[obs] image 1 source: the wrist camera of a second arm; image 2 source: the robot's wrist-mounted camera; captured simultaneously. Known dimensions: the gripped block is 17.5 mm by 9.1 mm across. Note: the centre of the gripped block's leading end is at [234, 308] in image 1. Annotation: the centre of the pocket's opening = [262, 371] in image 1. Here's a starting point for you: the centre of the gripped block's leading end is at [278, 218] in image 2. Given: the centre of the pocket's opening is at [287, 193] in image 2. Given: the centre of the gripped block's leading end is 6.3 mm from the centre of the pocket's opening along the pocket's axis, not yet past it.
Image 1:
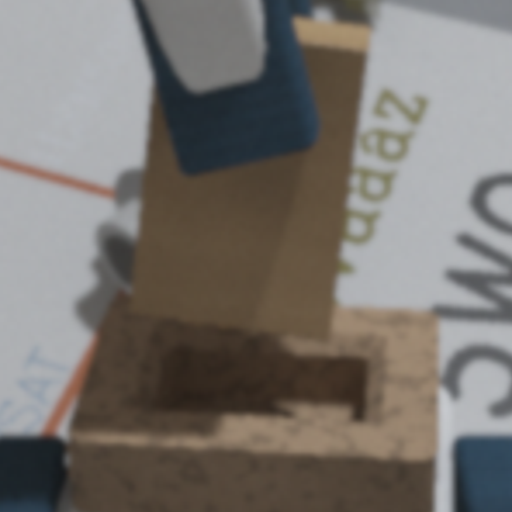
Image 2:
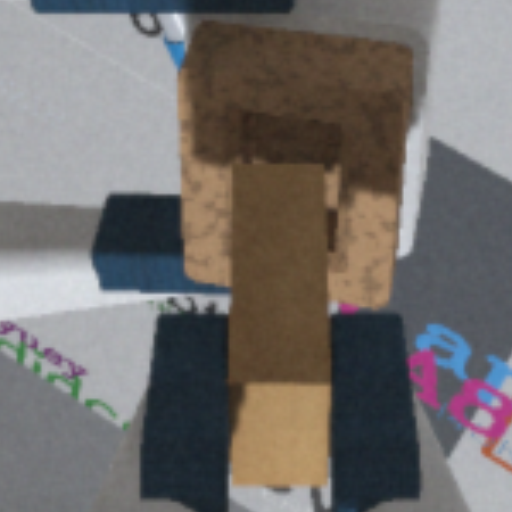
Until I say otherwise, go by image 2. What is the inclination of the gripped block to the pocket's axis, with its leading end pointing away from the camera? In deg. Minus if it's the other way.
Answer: -4
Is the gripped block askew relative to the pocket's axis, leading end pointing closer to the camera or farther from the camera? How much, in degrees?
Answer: closer, 4 degrees
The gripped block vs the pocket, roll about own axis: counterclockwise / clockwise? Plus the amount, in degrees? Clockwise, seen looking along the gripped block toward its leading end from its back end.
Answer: 0 degrees
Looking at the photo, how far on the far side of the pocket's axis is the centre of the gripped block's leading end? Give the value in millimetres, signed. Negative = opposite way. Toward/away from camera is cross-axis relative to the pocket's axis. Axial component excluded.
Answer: -2.5
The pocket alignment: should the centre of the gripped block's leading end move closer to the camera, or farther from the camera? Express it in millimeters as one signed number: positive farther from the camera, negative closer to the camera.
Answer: +2.5
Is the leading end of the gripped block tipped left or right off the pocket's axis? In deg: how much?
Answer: left, 12 degrees
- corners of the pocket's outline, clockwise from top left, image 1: [167, 333], [369, 343], [365, 411], [148, 399]
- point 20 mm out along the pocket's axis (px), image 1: [260, 175]
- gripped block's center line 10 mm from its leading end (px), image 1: [246, 202]
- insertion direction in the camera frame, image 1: [0.01, 0.89, 0.46]
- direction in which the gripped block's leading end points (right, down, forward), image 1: [-0.11, 0.95, 0.29]
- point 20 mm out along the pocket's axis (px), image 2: [249, 333]
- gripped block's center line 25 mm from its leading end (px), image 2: [279, 429]
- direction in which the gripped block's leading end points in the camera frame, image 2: [0.02, -0.71, 0.70]
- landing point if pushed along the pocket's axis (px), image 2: [290, 177]
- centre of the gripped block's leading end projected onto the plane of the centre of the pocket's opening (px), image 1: [235, 367]
